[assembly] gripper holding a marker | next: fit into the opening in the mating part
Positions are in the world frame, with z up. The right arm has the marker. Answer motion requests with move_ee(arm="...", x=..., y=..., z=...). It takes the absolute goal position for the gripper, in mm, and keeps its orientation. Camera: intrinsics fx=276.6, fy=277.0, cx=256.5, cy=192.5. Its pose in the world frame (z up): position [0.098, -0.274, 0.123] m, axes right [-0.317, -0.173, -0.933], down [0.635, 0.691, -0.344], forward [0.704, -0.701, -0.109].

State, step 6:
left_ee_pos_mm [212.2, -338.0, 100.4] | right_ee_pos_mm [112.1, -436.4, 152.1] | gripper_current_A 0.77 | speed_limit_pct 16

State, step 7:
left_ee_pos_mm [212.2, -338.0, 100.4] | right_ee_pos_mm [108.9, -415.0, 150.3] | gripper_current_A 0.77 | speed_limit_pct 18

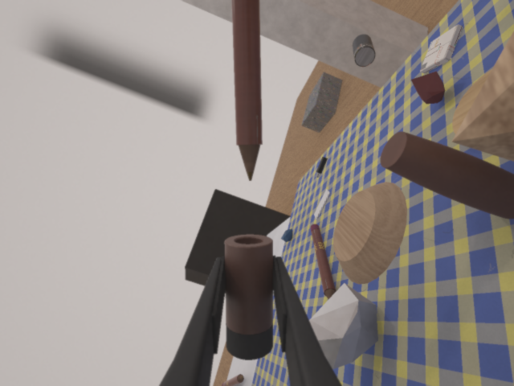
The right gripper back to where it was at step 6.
move_ee(arm="right", x=112.1, y=-436.4, z=152.1)

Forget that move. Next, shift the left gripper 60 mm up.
move_ee(arm="left", x=212.2, y=-338.0, z=160.4)
